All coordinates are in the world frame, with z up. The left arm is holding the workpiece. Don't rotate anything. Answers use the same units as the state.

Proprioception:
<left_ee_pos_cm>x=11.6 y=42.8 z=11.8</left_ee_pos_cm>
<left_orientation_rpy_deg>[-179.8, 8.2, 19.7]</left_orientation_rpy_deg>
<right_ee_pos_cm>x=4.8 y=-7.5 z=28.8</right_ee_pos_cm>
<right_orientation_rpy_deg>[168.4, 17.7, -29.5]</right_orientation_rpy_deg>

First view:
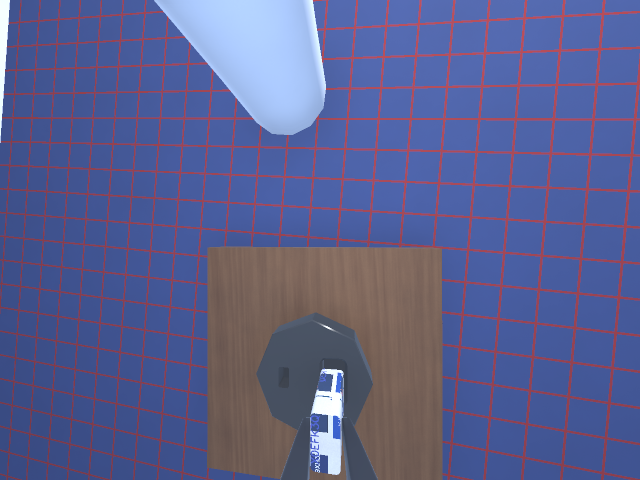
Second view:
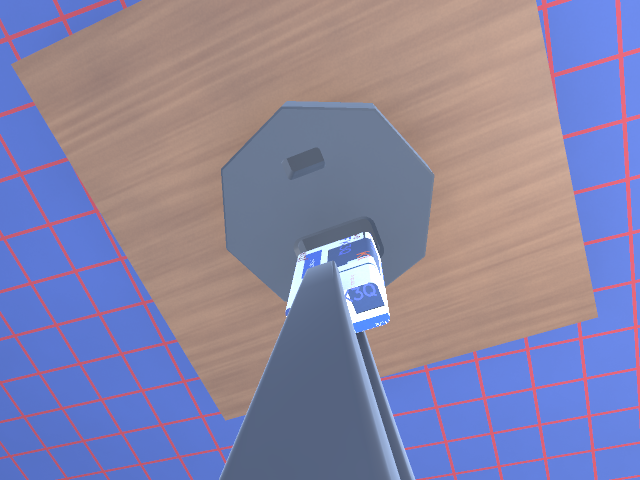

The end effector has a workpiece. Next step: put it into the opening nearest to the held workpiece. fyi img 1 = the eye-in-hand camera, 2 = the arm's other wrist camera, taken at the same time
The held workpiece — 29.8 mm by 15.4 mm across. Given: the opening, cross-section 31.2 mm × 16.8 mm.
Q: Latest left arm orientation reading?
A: [-179.8, 8.2, 19.7]
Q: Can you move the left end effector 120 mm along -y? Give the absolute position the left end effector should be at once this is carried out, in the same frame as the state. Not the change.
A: x=11.6 y=30.8 z=11.8
